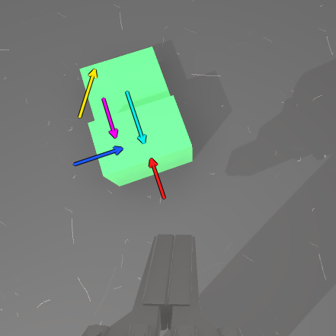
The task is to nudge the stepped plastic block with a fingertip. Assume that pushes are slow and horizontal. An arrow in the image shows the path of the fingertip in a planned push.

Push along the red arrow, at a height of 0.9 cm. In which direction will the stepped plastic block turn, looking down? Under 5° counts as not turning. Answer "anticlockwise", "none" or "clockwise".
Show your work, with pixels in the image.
The push goes from [164, 197] to [151, 159].
In the image, it goes mostly up.
The center of mass is at [138, 122]. Projected to the push's height, it's at [139, 126].
The push's line passes through the center of mass.
Pushing up, through the center of mass, slides it with almost no turn.
Answer: none
